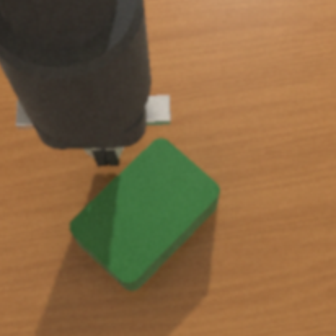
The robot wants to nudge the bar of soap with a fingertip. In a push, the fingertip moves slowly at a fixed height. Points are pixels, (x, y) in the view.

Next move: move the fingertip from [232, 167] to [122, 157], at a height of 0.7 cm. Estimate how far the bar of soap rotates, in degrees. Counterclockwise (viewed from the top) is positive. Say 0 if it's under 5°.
31
